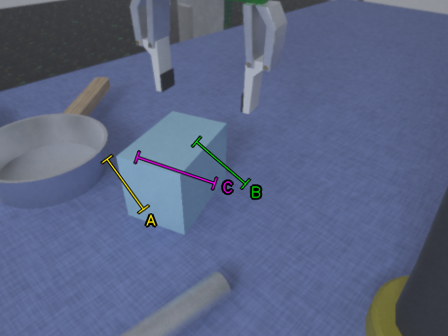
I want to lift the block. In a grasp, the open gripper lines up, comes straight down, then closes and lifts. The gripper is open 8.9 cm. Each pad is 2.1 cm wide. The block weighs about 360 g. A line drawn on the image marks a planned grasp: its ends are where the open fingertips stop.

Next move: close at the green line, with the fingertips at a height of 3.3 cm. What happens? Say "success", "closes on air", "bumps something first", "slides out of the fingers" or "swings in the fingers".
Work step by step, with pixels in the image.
Open fingertips: (196, 141) and (245, 183)
Way in: a finger hits the block at (186, 115).
Answer: bumps something first
